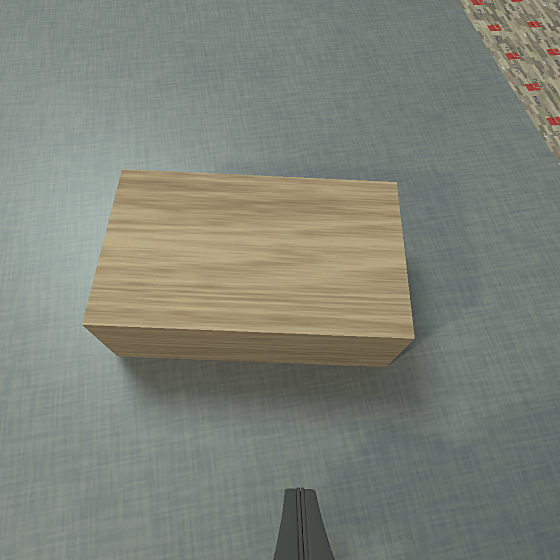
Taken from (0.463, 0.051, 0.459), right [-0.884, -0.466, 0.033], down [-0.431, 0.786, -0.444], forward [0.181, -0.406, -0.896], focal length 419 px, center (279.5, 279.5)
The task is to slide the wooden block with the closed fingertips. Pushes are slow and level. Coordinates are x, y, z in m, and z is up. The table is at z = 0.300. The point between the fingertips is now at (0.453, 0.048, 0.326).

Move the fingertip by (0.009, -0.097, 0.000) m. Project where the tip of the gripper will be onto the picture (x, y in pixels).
(390, 230)

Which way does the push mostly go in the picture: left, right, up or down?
up

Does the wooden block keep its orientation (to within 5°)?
No

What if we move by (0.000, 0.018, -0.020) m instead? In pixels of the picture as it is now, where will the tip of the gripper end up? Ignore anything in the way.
(268, 553)

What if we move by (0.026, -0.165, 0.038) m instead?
(441, 21)

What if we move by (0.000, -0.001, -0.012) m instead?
(298, 490)
